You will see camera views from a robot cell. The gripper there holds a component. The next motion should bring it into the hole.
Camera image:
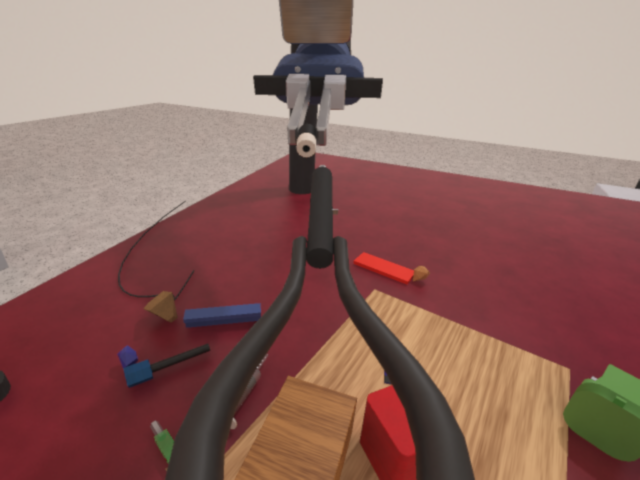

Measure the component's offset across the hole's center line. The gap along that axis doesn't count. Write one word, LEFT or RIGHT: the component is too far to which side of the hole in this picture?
RIGHT

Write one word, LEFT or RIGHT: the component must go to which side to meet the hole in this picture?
LEFT

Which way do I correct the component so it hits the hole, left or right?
left

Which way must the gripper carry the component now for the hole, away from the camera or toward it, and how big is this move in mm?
Away from the camera, 3.2 mm.

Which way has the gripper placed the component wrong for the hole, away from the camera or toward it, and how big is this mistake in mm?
Toward the camera, 3.2 mm.

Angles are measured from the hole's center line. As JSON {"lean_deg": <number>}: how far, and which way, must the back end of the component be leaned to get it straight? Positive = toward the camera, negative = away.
{"lean_deg": -2}

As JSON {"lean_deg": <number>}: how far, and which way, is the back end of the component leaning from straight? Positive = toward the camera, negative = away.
{"lean_deg": 2}

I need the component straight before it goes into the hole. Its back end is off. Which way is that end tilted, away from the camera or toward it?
Toward the camera.
